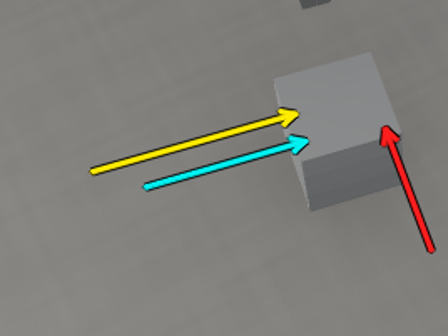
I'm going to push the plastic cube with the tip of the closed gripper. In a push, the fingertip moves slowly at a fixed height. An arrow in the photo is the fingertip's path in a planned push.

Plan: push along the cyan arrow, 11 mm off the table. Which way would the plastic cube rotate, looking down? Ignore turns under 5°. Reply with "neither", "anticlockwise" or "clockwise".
neither
